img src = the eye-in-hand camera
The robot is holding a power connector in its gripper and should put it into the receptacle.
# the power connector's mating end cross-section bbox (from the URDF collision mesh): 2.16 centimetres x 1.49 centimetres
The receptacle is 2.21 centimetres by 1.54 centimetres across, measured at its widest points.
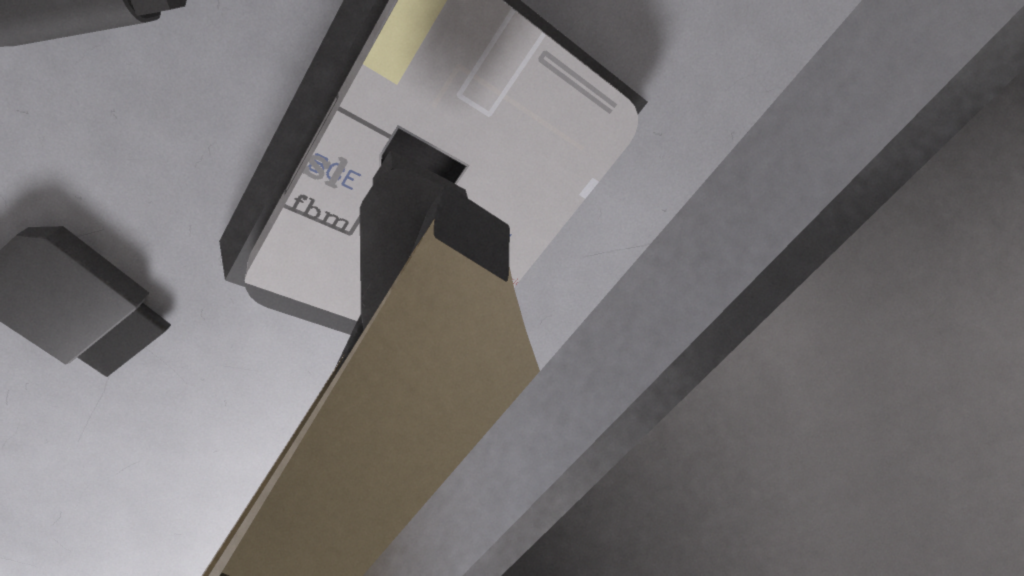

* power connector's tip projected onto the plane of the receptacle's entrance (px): (406, 162)
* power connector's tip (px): (414, 192)
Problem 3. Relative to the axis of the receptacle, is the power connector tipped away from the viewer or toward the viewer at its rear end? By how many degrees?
away, 4 degrees
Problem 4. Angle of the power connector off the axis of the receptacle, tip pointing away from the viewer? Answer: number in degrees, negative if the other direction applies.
-4
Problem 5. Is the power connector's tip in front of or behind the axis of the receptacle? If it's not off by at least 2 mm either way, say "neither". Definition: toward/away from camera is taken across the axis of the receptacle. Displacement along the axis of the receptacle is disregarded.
in front
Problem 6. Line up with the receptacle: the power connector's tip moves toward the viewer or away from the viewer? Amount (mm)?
away, 3 mm
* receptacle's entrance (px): (419, 170)
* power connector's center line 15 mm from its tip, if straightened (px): (422, 222)
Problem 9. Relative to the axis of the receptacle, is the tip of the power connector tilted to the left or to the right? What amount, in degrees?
right, 4 degrees
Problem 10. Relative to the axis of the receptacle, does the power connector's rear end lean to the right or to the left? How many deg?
left, 4 degrees
